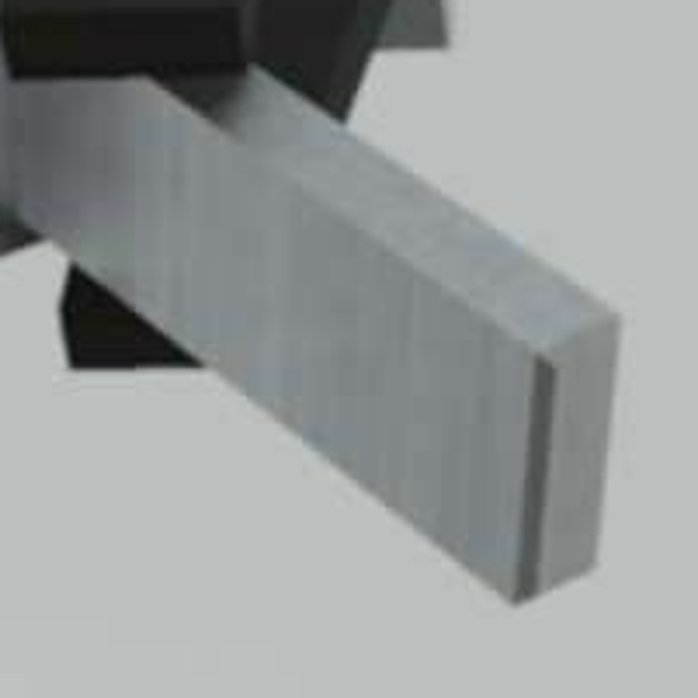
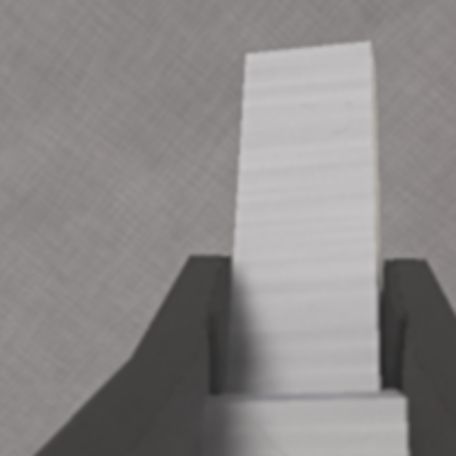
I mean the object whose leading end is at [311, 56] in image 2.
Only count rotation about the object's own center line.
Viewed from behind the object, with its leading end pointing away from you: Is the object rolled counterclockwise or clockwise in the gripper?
Counterclockwise
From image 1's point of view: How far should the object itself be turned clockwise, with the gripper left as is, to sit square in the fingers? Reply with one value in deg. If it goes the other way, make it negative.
-11
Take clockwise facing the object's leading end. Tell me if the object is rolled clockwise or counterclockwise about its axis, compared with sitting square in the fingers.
Clockwise
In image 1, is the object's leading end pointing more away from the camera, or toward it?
Toward
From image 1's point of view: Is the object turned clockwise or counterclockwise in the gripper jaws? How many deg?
11° clockwise
